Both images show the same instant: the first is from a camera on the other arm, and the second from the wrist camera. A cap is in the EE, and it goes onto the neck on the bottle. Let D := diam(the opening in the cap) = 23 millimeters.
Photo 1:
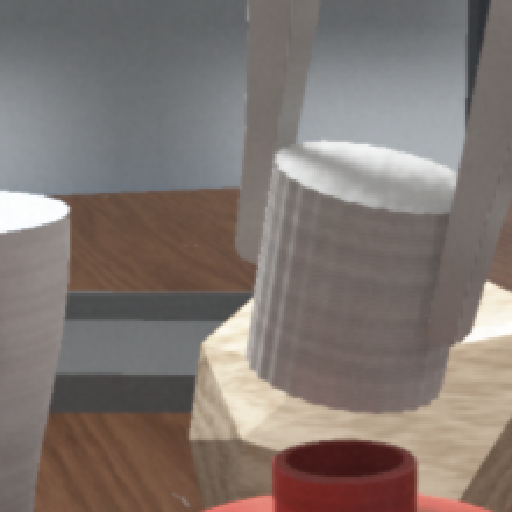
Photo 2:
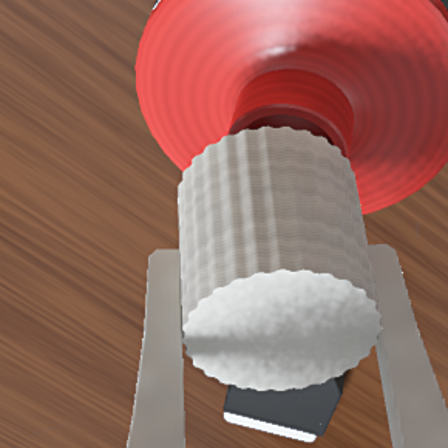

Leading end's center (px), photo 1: (343, 370)
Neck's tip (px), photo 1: (344, 458)
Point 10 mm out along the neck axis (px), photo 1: (344, 391)
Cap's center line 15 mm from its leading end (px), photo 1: (362, 271)
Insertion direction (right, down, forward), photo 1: [-0.01, 0.92, 0.39]
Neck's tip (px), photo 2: (285, 154)
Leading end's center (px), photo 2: (266, 193)
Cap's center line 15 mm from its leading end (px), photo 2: (274, 264)
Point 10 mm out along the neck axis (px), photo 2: (277, 194)
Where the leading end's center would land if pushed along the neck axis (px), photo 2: (277, 143)
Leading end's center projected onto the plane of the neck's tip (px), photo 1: (344, 453)

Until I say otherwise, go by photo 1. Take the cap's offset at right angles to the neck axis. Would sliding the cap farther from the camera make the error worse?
Yes

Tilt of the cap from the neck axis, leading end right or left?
Left

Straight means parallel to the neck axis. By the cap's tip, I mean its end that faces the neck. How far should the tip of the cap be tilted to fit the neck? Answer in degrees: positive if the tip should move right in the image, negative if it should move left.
+10°

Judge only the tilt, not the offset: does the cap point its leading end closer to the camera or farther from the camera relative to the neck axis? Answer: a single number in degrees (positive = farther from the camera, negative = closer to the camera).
+9

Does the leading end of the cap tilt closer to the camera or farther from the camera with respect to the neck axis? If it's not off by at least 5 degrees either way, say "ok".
Farther

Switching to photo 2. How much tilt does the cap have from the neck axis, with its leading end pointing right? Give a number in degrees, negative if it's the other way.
-13
